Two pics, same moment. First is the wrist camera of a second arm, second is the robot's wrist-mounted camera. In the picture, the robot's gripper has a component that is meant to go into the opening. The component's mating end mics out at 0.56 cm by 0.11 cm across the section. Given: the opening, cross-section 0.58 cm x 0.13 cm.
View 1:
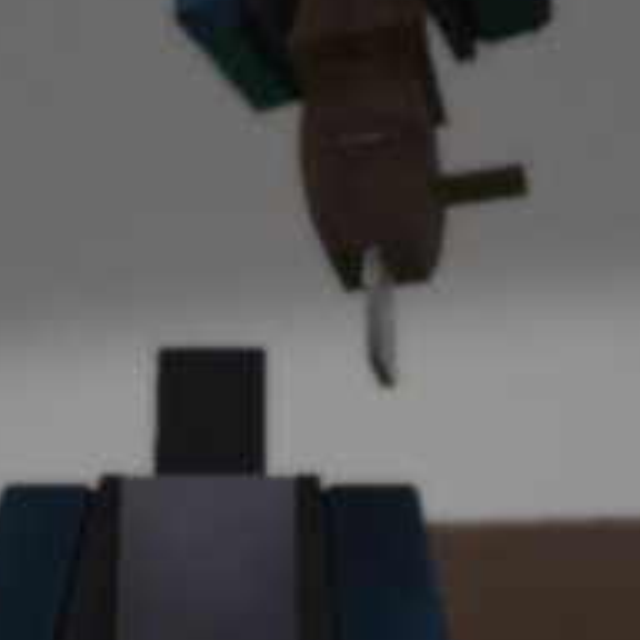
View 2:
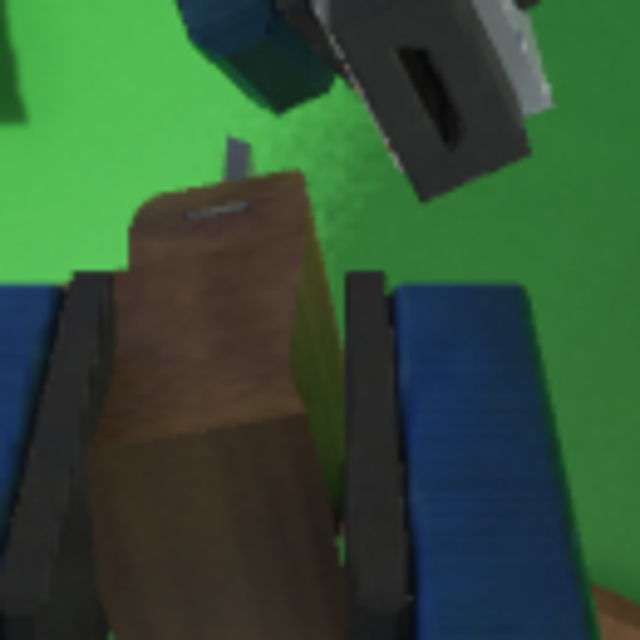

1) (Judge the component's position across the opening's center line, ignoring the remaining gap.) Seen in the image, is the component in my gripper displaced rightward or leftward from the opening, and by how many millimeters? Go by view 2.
Leftward, 9.2 mm
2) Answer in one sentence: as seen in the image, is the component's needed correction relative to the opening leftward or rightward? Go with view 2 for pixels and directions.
Its needed correction is rightward.
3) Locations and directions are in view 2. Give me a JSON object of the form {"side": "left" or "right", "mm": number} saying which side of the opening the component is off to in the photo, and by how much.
{"side": "left", "mm": 9.2}
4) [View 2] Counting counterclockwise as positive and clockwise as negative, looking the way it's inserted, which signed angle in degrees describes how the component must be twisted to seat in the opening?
15°
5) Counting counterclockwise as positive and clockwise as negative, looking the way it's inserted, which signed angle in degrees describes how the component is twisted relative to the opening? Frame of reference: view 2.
-15°
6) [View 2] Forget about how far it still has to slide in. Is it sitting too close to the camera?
No
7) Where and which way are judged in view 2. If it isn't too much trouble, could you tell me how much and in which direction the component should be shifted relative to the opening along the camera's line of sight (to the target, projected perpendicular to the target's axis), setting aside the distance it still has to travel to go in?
4.0 mm toward the camera
